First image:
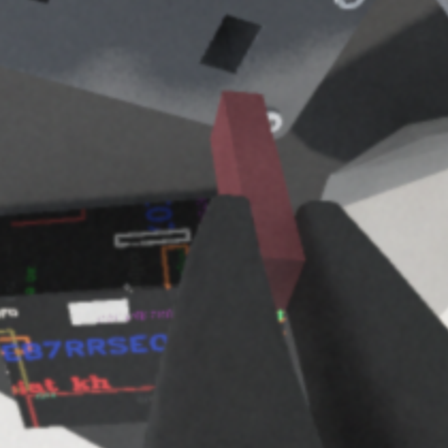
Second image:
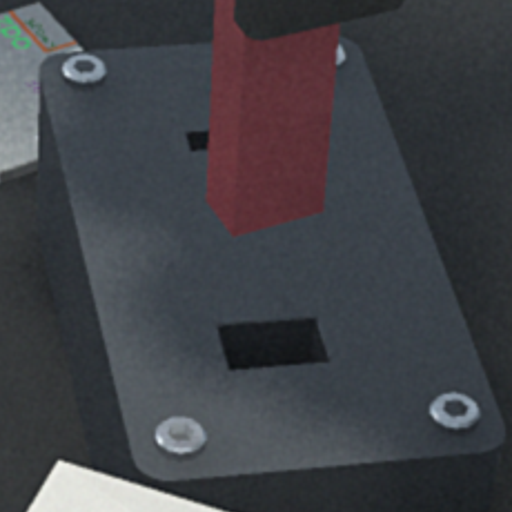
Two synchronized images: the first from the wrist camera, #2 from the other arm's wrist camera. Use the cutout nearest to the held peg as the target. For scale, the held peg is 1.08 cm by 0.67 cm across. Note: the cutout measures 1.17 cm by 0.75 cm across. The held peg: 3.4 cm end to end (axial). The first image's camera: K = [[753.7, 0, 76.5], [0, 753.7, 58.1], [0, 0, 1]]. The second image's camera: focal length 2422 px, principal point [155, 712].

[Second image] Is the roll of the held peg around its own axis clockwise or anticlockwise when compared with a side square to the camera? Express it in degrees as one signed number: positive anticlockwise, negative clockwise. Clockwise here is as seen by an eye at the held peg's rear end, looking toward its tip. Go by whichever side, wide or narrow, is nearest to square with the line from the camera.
+29
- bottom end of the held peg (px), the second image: [264, 206]
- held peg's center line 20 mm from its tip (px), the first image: [253, 204]
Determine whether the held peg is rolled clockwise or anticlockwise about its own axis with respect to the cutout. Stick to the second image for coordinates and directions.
anticlockwise
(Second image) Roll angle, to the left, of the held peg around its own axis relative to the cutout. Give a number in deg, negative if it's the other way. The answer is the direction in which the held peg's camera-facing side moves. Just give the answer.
-15
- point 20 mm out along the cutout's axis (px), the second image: [289, 203]
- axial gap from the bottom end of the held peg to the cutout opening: 18.8 mm
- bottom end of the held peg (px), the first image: [235, 116]
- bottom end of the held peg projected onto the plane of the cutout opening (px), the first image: [219, 53]
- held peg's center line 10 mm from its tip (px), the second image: [269, 129]
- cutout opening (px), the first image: [230, 45]
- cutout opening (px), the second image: [273, 342]
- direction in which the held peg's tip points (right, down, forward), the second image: [-0.02, 0.65, 0.76]
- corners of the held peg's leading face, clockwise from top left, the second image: [206, 201], [295, 176], [323, 212], [233, 237]
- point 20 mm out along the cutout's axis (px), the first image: [249, 112]
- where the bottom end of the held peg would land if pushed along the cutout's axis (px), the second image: [250, 337]
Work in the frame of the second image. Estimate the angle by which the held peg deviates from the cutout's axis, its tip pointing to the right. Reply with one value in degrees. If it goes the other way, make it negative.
+2
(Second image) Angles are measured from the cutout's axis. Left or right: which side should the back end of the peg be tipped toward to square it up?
Right
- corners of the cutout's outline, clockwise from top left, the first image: [226, 14], [262, 26], [235, 74], [199, 63]
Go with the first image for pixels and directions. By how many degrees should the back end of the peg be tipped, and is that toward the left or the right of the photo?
2°, toward the right.
